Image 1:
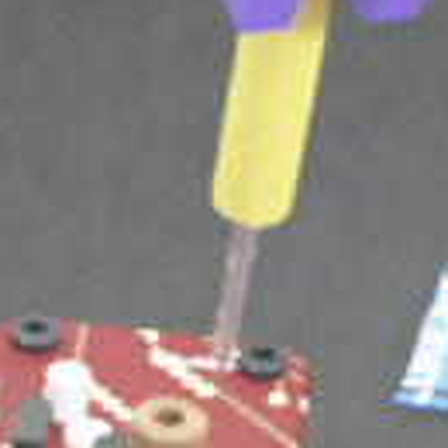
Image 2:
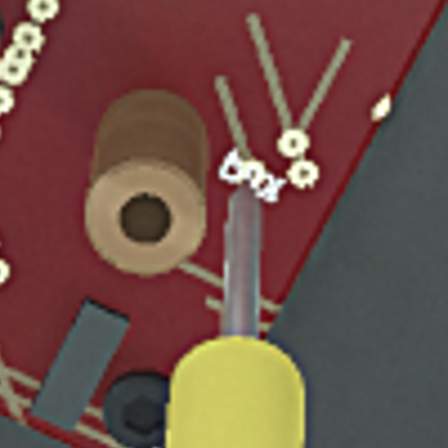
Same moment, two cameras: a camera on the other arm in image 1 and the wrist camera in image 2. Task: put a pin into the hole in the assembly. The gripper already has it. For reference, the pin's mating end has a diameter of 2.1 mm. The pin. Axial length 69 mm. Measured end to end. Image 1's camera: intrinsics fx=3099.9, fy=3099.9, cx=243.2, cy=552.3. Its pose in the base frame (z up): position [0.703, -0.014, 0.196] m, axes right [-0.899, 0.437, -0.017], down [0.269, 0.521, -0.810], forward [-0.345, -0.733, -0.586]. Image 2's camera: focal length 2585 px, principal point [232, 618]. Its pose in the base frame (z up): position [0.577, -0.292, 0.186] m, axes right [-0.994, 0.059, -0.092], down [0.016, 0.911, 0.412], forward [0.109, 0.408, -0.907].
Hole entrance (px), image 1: [169, 417]
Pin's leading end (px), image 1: [218, 376]
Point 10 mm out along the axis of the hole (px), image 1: [176, 331]
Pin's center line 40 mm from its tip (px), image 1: [276, 64]
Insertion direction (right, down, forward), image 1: [-0.09, 0.80, 0.59]
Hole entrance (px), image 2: [145, 219]
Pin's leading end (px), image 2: [246, 179]
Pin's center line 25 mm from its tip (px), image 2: [236, 406]
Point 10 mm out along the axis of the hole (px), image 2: [140, 272]
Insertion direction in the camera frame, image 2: [0.00, -0.46, 0.89]
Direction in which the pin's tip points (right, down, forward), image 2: [0.03, -0.63, 0.78]
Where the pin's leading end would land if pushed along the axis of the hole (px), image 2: [246, 170]
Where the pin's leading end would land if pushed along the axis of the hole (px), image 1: [216, 390]
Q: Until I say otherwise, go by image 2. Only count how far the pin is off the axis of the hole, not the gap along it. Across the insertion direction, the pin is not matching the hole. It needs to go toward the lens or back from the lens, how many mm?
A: Back from the lens, 3.4 mm.
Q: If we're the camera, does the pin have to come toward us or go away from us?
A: away from us
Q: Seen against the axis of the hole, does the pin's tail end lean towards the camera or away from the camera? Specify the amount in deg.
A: Away, 12°
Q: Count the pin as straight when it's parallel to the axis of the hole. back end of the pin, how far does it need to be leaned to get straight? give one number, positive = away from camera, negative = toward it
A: -12°
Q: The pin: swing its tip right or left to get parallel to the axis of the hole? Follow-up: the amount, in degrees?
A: Left, 1°
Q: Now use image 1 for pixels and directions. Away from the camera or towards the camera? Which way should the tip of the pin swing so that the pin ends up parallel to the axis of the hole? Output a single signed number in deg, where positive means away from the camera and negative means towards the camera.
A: -11
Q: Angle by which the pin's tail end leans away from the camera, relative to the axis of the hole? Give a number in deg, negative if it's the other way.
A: -11
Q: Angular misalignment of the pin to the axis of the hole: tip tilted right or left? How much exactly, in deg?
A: Left, 3°
